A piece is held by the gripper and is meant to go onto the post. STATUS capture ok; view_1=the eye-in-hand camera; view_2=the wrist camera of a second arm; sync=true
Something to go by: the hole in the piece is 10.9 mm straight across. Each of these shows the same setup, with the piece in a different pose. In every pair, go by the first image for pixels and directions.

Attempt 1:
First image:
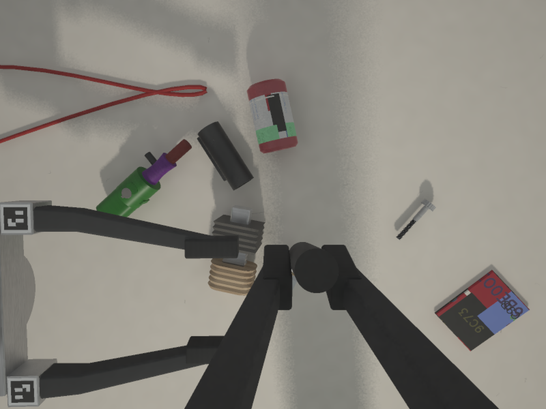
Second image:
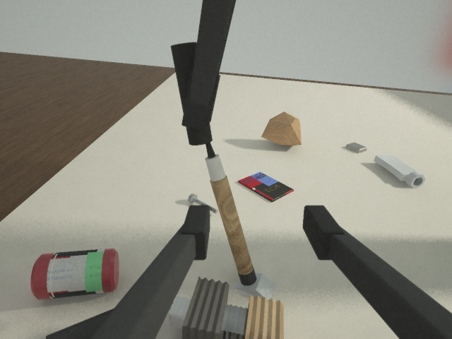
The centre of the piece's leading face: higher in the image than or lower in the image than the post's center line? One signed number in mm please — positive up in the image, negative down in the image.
3.9
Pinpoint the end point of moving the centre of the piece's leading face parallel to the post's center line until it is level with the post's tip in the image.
(302, 256)
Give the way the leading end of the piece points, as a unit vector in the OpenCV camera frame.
[0.01, 0.08, 1.00]

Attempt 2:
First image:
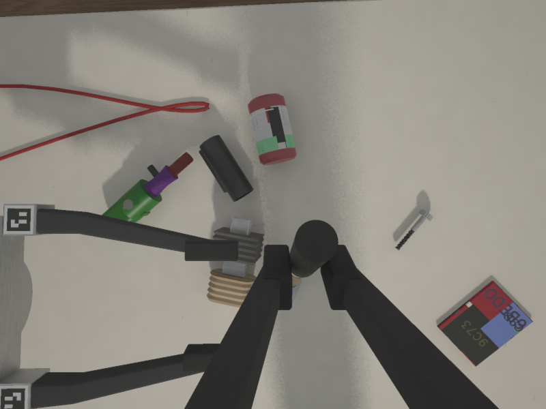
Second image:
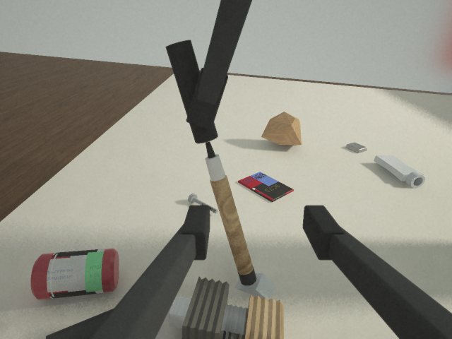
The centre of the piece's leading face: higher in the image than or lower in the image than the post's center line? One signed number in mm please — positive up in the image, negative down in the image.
0.0
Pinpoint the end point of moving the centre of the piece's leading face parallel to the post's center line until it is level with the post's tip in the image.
(302, 262)
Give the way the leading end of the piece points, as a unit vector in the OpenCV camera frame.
[0.00, 0.30, 0.95]

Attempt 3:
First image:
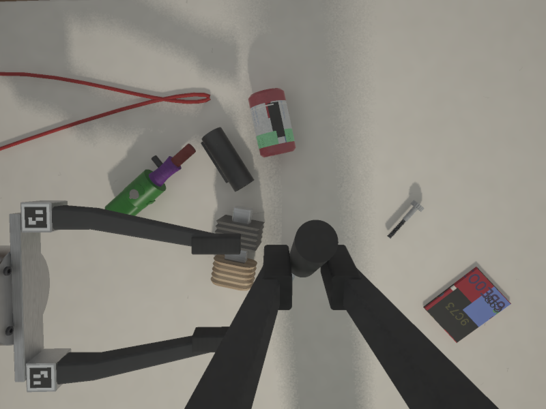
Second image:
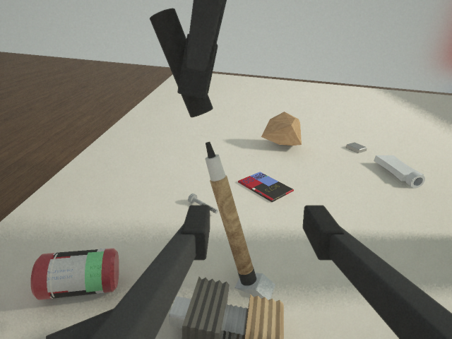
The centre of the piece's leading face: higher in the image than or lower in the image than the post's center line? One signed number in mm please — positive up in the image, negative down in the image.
-1.8
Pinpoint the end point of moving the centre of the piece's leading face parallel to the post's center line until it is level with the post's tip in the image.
(299, 263)
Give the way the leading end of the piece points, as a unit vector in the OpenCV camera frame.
[0.00, 0.30, 0.95]
